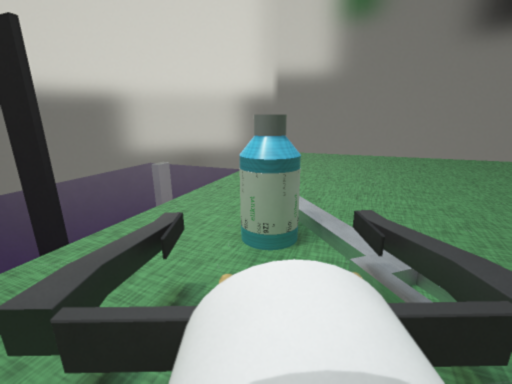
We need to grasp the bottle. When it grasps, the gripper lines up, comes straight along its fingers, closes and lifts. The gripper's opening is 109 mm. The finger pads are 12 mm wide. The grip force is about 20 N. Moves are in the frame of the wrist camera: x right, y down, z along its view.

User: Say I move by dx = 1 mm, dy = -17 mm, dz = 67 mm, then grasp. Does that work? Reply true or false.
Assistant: true
